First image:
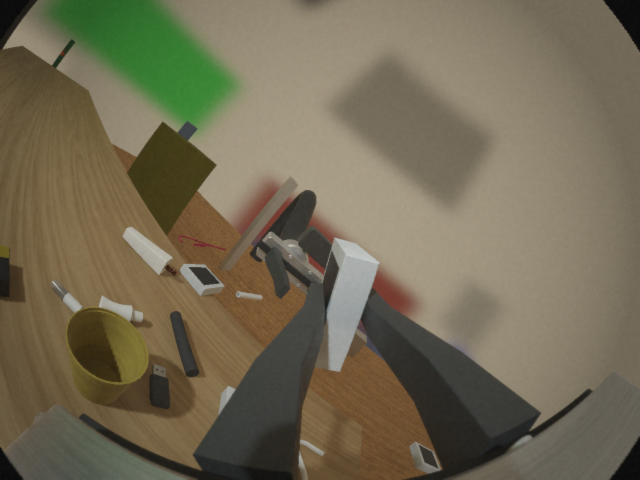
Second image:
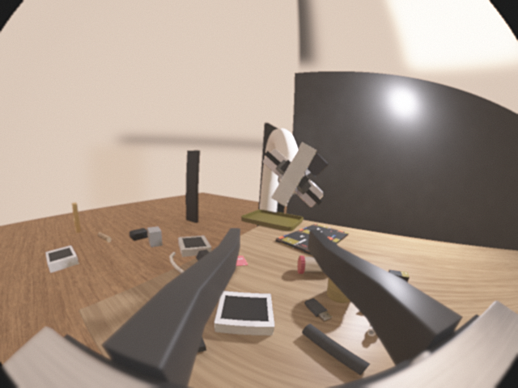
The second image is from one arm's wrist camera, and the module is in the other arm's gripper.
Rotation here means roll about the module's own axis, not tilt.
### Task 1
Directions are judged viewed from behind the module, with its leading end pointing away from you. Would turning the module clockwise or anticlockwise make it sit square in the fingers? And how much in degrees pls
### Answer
13° anticlockwise

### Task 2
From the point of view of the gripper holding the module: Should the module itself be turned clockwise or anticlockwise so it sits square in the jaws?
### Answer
anticlockwise
